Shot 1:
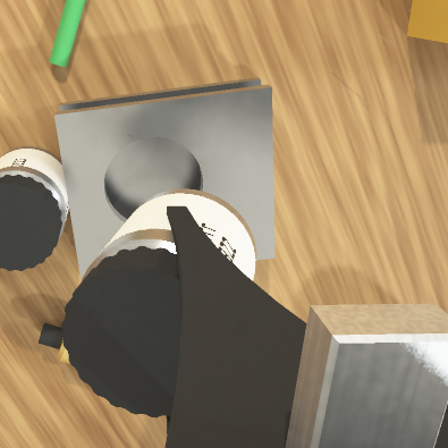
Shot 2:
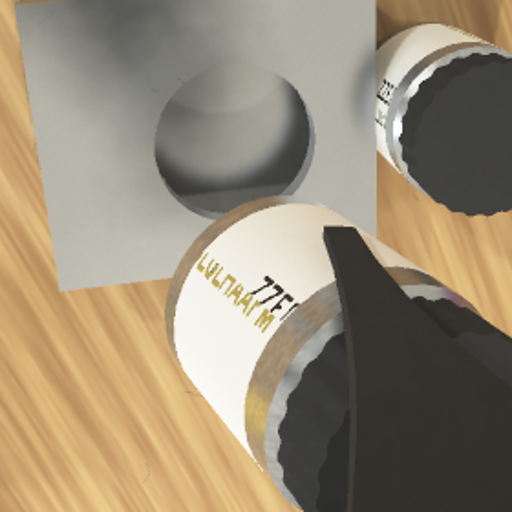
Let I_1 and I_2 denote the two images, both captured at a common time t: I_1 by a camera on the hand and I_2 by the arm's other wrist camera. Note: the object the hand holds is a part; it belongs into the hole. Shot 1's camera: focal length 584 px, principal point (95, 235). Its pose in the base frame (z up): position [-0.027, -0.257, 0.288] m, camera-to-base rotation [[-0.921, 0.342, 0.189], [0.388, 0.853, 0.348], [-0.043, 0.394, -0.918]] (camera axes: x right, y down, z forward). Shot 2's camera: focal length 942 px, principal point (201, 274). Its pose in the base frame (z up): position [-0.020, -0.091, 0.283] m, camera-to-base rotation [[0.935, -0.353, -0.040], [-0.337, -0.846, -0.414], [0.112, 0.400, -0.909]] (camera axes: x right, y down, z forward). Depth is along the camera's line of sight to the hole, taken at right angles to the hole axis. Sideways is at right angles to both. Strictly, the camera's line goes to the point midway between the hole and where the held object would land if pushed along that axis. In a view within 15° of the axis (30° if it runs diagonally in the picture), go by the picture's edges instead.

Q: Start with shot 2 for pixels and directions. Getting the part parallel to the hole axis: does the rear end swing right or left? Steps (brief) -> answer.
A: Leading end at (261, 294)
30 mm back along its center line: (339, 366)
If it were straight, that would be at (292, 368)
The difference has a component of 44.1 px right
At about 5.84 px/mm, that's 44.1 / 5.84 = 7.6 mm
Its rear end leans asin(7.6 / 30) = 15° that way, so its leading end points left
So: left
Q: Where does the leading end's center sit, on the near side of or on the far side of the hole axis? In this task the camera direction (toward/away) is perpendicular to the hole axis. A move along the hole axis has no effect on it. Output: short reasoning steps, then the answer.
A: Shot 2: leading end at (261, 294), hole at (235, 145)
Shot 1: leading end at (188, 250), hole at (153, 185)
Let g be the gap along the axis, d the offset away from shot 2's camera, and s the offset to the right in shot 2
s ≈ -9.0 mm
In shot 2 it looks 28.5 mm out along the axis: 0.31 g + 0.95 d + 0.05 s = 28.5
In shot 1 it looks 22.6 mm out along the axis: 0.32 g - 0.91 d + 0.28 s = 22.6
Solving: g = 85.7 mm, d = 2.5 mm
So: far side
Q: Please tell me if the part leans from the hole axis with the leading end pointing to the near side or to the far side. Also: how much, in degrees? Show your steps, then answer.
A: Leading end at (261, 294)
30 mm back along its center line: (339, 366)
If it were straight, that would be at (292, 368)
The difference has a component of 21.2 px to the far side
At about 4.98 px/mm, that's 21.2 / 4.98 = 4.3 mm
Its rear end leans asin(4.3 / 30) = 8° that way, so its leading end points to the near side
So: near side, 8°
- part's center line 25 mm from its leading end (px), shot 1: (171, 284)
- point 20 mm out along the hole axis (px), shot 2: (246, 166)
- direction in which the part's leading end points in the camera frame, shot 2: [-0.39, -0.39, 0.83]
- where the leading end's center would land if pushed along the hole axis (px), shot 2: (209, 166)
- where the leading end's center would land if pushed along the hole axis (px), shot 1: (168, 172)
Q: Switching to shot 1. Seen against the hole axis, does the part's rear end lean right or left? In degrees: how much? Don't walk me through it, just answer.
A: left, 16°
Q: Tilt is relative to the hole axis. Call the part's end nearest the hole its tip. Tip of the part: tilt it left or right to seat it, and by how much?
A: Left by 16°
